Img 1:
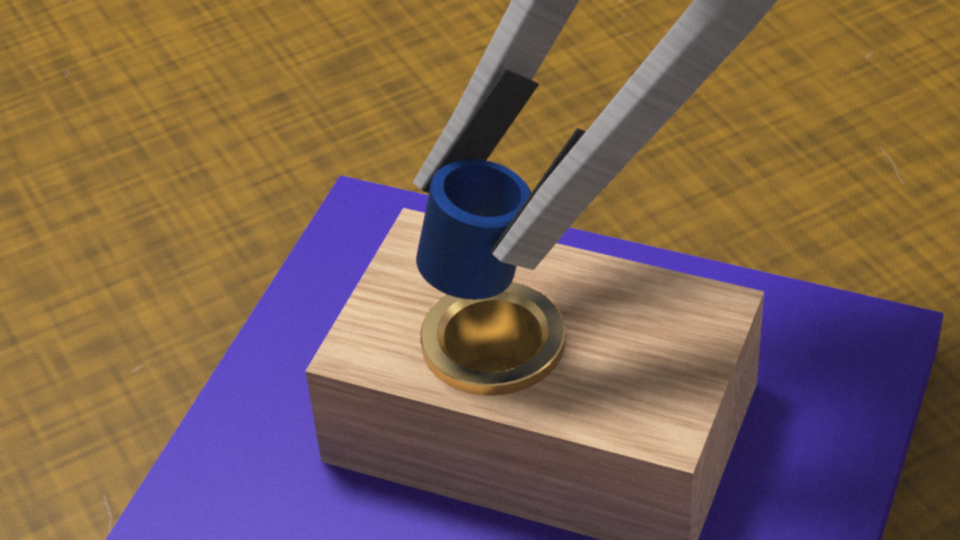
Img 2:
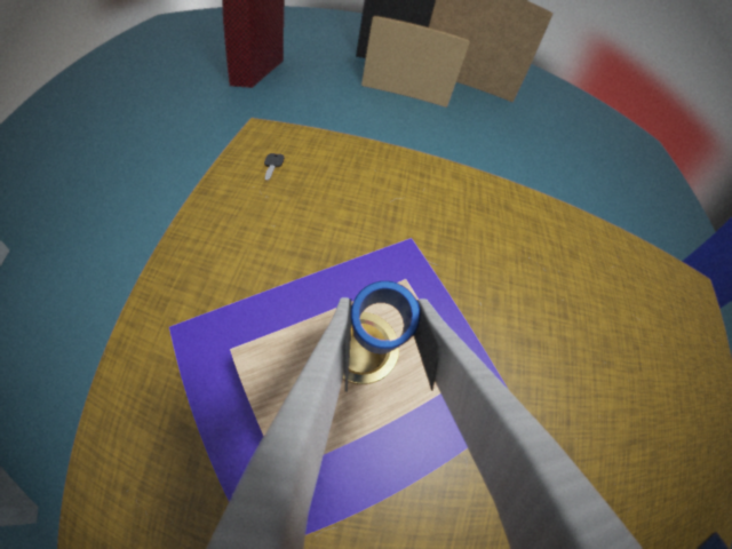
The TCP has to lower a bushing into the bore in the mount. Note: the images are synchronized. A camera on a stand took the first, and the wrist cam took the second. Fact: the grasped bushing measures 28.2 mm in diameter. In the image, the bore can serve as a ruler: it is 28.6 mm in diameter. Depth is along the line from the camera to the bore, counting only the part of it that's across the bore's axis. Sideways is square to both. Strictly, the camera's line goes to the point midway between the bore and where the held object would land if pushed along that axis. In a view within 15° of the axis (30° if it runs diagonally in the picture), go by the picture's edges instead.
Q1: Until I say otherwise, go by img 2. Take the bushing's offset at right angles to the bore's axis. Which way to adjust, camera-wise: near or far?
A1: Near.

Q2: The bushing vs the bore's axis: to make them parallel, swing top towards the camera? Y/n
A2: No

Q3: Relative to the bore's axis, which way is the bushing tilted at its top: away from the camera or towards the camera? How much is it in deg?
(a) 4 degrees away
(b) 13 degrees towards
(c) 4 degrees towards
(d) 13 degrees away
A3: b
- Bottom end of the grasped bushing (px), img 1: (465, 264)
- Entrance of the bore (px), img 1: (492, 330)
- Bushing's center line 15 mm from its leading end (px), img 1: (474, 225)
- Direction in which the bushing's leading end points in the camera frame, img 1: [-0.17, 0.73, 0.67]
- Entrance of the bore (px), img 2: (362, 346)
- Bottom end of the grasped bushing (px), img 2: (380, 324)
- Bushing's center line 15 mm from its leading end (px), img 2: (383, 319)
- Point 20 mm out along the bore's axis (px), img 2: (367, 334)
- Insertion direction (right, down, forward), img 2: [-0.14, 0.52, 0.84]
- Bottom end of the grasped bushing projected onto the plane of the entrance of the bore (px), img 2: (372, 340)
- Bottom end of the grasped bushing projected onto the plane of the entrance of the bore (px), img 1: (470, 326)

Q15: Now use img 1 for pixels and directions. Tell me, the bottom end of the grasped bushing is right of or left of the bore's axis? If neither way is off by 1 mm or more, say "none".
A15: Left

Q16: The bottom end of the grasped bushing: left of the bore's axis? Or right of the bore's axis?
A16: Left
